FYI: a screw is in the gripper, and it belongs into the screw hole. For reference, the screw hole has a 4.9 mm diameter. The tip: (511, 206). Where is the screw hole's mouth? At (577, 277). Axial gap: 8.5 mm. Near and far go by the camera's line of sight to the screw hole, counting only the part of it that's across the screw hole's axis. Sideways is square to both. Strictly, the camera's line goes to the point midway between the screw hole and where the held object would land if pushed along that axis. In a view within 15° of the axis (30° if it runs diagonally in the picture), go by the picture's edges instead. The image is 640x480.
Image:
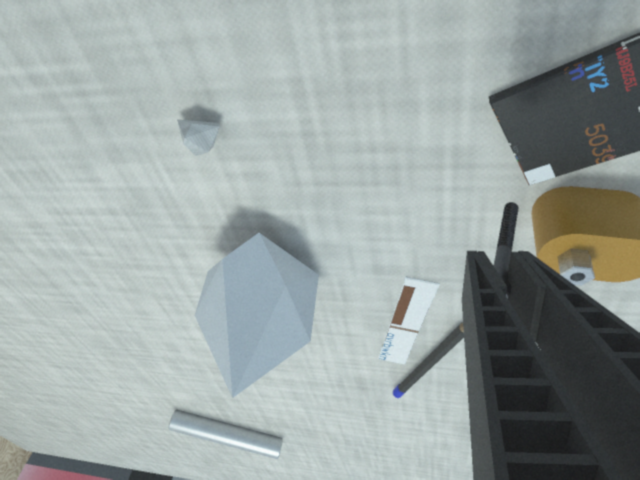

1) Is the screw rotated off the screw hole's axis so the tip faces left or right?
right

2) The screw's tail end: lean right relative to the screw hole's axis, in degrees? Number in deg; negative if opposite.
-8

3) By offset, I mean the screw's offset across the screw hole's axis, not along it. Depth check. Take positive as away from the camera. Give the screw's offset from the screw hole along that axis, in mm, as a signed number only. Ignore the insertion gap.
-46

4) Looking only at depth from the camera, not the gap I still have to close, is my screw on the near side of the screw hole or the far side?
It's on the near side.

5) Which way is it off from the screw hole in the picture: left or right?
Left

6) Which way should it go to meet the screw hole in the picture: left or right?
Right

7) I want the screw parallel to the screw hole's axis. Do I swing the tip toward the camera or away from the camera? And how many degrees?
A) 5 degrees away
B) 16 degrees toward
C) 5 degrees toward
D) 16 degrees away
C
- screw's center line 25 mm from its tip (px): (500, 270)
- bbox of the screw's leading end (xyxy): [504, 201, 518, 212]
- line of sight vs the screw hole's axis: 52 degrees
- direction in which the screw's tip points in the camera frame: [0.36, -0.69, 0.63]
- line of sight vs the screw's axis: 41 degrees
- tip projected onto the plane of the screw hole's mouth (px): (509, 187)
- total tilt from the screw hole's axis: 10 degrees
